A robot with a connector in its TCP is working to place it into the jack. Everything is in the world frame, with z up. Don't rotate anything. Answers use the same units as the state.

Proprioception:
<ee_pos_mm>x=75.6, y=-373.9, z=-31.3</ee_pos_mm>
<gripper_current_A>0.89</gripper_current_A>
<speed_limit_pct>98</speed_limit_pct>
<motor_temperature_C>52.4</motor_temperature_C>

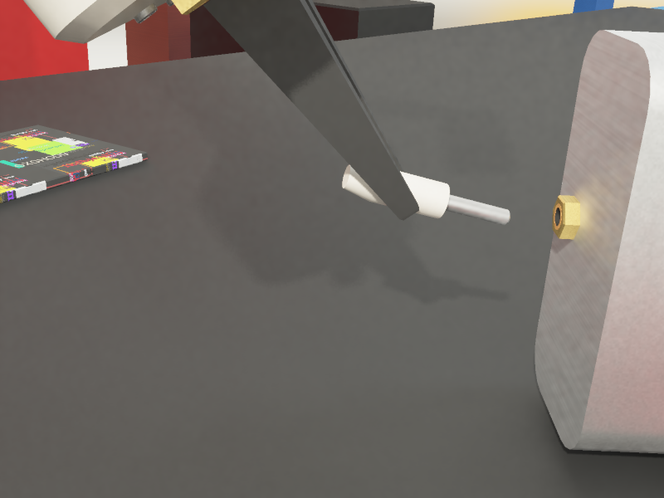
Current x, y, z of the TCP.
x=75.6, y=-373.9, z=-31.3
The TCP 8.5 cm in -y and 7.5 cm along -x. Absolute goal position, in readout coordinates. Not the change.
x=0.6, y=-458.9, z=-31.3
